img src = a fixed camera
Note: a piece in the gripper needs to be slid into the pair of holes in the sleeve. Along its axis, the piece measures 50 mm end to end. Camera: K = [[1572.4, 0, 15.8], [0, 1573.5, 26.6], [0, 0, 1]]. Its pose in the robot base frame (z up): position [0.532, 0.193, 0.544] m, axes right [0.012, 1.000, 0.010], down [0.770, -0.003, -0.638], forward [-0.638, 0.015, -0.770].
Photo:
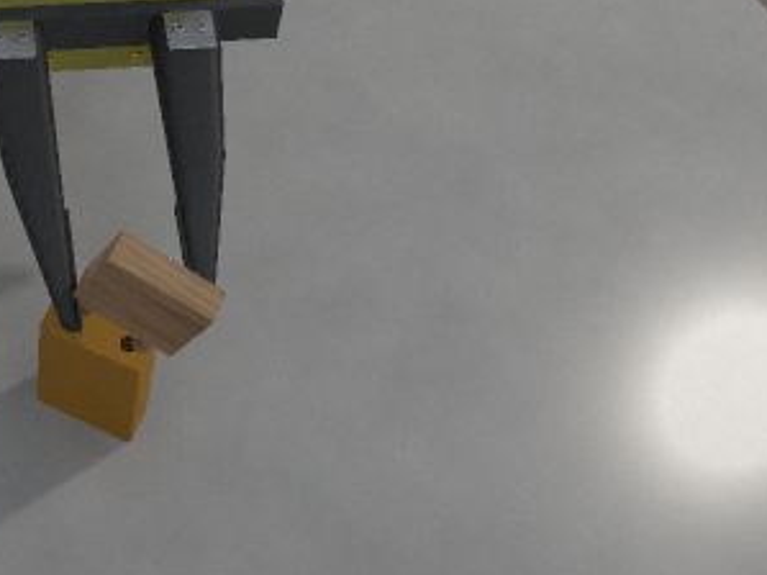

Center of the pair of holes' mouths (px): (99, 330)
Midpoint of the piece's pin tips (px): (110, 328)
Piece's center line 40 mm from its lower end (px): (156, 286)
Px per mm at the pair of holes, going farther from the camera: 2.6
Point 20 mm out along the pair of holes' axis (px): (102, 301)
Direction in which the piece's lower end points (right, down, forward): [-0.30, 0.48, 0.83]
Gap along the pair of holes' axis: 33.5 mm
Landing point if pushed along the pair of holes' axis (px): (104, 376)
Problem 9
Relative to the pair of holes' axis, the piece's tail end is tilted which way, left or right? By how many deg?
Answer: Right, 18°
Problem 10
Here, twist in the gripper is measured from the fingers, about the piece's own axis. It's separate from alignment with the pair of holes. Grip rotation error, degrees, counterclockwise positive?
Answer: -31°
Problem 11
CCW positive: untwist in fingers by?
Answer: +31°
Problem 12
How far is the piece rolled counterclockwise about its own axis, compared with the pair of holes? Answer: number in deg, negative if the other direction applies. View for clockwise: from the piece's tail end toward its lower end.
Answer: 3
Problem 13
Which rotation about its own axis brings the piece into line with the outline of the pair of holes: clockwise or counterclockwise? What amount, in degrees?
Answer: Clockwise, 3°
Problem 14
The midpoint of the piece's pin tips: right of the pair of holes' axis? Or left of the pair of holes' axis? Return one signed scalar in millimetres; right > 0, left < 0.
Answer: 3.7
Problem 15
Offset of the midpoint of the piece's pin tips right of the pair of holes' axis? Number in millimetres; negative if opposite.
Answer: 3.7
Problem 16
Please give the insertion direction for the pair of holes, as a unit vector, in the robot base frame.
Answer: [0.00, 0.00, -1.00]
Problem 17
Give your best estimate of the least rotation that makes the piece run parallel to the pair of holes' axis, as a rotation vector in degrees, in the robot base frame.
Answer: [17, -10, 0]
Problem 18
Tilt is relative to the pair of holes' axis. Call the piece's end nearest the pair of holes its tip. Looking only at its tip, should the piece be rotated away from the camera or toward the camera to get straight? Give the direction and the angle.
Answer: Toward the camera, 7°
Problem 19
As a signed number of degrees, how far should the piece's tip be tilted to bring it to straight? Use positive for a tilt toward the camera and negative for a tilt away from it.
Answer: +7°
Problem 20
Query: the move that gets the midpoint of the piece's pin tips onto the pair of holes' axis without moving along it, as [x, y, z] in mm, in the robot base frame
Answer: [-17.8, -1.2, 0.0]
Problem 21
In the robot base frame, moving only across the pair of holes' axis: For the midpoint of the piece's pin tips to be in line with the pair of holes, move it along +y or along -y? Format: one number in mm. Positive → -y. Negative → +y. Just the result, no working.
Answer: 1.2
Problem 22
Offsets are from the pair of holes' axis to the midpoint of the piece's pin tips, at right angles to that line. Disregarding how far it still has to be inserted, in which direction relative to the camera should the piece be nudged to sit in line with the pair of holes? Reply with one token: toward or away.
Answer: away
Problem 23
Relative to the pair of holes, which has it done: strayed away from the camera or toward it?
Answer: toward
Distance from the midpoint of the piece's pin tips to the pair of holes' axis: 17.9 mm
